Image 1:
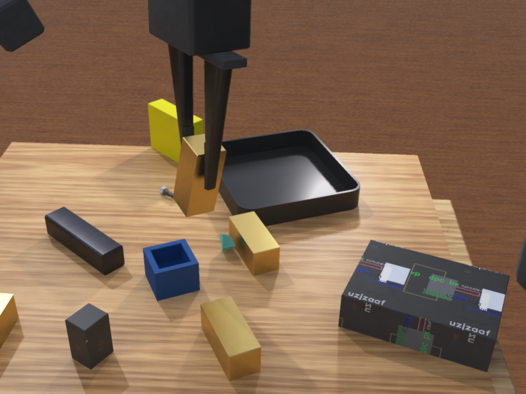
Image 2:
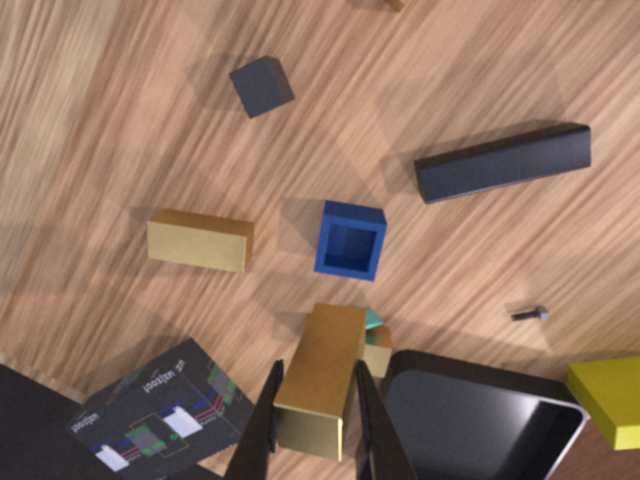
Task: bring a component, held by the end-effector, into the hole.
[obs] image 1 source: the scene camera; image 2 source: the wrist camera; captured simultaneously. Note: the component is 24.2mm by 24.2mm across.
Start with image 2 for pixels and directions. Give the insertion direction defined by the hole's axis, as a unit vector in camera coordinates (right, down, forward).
[0.06, -0.39, 0.92]
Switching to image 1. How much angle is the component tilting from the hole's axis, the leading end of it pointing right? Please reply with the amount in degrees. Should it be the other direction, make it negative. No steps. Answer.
-10
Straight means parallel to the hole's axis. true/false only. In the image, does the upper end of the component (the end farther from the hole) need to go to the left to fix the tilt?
true
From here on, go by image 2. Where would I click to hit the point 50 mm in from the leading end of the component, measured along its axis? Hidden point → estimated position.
[314, 412]
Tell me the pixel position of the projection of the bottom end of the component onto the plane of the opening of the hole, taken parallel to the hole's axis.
[342, 280]
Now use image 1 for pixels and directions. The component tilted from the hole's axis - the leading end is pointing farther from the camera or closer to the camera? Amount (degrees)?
Farther, 7°
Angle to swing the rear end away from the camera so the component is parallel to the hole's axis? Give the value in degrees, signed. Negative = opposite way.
+7
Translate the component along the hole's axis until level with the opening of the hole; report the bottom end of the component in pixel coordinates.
[195, 250]
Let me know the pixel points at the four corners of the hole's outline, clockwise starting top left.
[150, 250], [180, 243], [190, 261], [159, 268]
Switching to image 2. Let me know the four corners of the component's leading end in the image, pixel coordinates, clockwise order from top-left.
[317, 302], [365, 309], [363, 346], [318, 339]
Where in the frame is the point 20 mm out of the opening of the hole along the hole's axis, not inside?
[349, 264]
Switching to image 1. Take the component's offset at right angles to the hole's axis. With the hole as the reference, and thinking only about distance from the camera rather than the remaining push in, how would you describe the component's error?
Further from the camera than the target
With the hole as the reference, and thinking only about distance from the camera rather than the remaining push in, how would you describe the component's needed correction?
Closer to the camera
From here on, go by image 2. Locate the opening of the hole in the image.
[349, 249]
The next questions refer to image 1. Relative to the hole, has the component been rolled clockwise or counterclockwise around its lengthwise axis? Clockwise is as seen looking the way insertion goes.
Counterclockwise
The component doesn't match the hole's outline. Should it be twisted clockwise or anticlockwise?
clockwise
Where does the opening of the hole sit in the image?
[170, 255]
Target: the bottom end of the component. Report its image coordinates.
[193, 204]
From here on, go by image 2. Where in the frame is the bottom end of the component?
[341, 325]
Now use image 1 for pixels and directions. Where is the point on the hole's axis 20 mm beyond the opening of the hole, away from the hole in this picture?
[169, 235]
